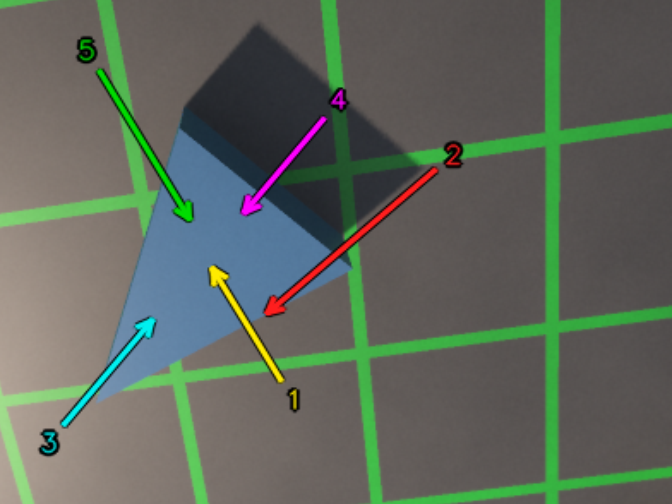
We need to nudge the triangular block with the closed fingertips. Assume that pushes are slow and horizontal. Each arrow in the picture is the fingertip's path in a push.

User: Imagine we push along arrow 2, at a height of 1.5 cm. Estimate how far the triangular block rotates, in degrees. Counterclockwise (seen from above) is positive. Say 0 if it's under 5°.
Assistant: -39
